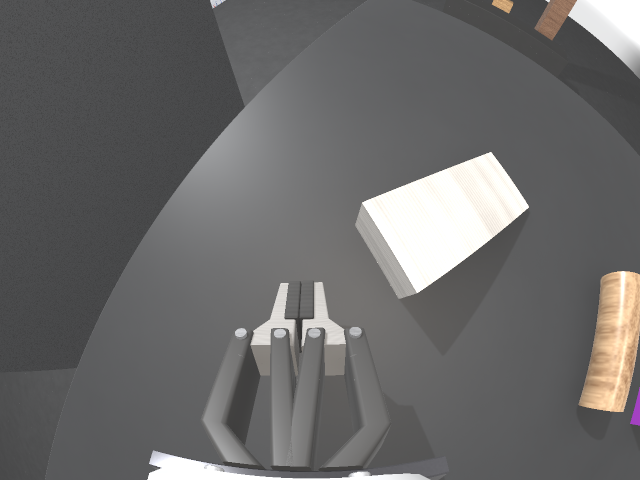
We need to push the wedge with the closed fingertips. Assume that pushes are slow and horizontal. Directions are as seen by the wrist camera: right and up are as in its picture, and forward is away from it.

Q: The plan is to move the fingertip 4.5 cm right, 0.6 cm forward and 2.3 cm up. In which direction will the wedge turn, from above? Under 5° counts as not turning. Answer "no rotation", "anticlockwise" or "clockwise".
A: no rotation

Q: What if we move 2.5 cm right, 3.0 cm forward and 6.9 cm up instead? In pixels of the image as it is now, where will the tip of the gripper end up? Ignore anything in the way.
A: (347, 173)
